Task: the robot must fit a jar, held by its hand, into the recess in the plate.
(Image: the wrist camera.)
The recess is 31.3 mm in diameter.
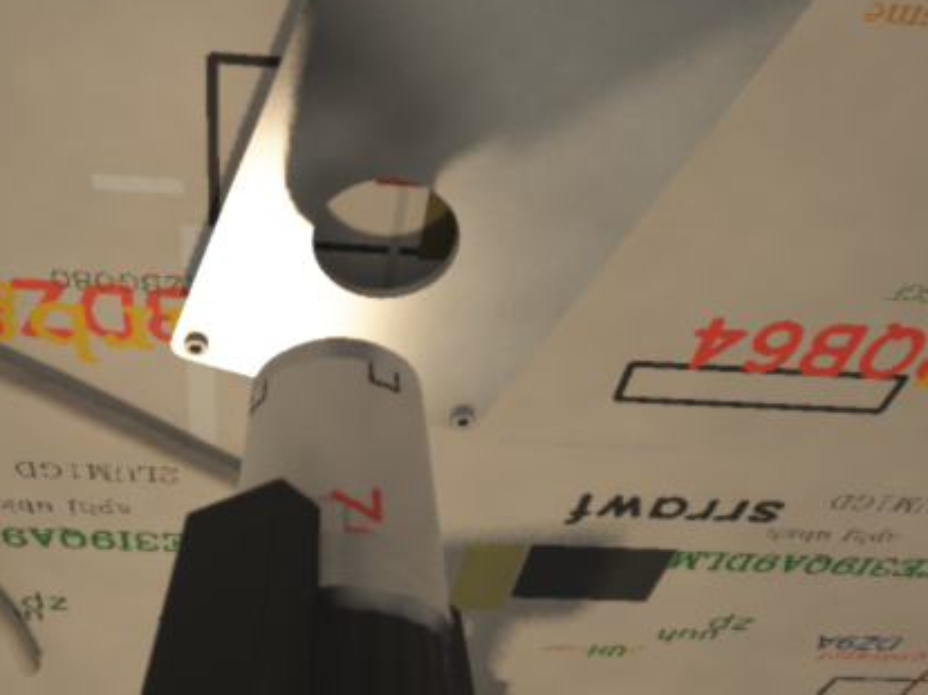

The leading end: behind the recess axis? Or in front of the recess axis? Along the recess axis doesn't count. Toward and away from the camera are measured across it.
behind
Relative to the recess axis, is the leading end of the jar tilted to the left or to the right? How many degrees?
right, 1.0°
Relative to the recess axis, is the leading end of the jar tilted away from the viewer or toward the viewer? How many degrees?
toward, 4.2°
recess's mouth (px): (385, 242)
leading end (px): (336, 384)
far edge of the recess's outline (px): (387, 298)
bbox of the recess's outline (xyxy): [310, 179, 459, 298]
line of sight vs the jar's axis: 53.8°
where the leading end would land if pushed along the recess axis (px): (334, 280)
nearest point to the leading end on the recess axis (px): (398, 343)
